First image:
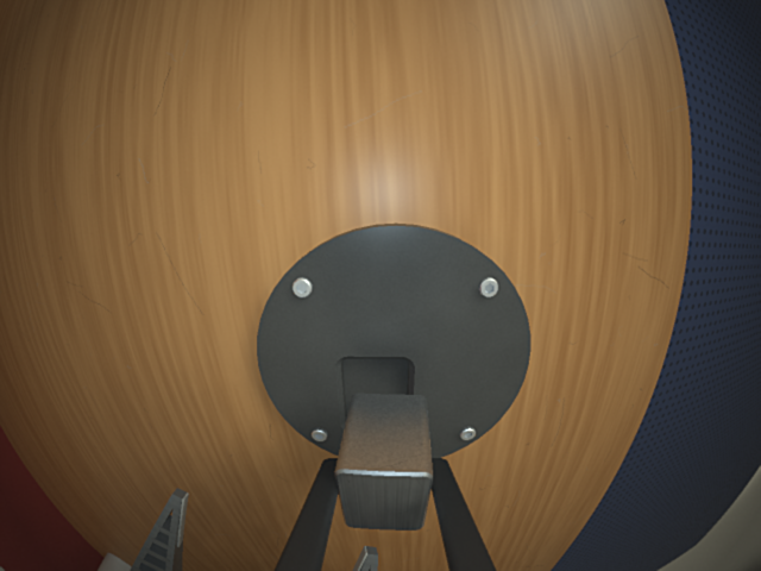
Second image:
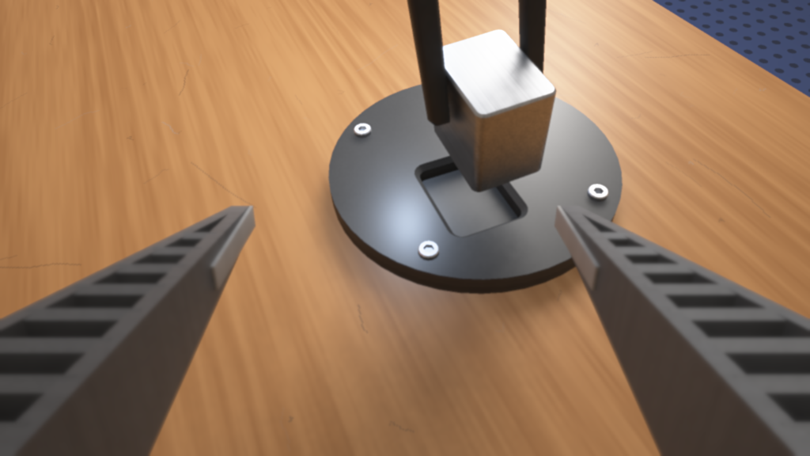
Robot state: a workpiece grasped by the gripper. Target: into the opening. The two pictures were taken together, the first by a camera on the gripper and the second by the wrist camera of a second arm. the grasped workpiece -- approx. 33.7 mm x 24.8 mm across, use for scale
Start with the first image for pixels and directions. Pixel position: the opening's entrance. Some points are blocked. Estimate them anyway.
[375, 398]

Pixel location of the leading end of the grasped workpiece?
[388, 428]

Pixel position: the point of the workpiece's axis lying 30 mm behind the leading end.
[384, 499]

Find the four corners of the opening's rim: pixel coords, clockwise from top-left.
[339, 360], [409, 361], [406, 430], [345, 429]

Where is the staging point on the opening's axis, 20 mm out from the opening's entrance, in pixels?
[374, 432]

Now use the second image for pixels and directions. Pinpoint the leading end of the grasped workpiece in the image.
[485, 148]

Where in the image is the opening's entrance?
[469, 189]

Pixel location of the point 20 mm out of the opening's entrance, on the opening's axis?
[472, 147]

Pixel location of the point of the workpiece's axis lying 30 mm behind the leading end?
[491, 75]

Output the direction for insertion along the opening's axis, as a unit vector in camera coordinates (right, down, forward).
[0.04, 0.65, 0.76]

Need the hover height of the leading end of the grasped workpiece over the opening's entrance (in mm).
17.6 mm

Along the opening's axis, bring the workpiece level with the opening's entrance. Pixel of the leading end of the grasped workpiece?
[482, 186]

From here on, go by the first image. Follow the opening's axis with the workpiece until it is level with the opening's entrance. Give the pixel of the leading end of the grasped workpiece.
[388, 399]

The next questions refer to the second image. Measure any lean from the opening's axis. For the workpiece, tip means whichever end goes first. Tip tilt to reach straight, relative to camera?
5° toward the camera.

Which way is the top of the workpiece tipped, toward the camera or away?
toward

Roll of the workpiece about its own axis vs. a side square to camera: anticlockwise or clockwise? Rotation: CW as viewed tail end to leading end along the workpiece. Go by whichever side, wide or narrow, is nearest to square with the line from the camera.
Anticlockwise

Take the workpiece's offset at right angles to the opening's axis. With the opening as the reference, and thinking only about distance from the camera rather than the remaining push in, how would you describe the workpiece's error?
Further from the camera than the target

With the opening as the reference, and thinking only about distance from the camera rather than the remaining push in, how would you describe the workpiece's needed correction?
Closer to the camera
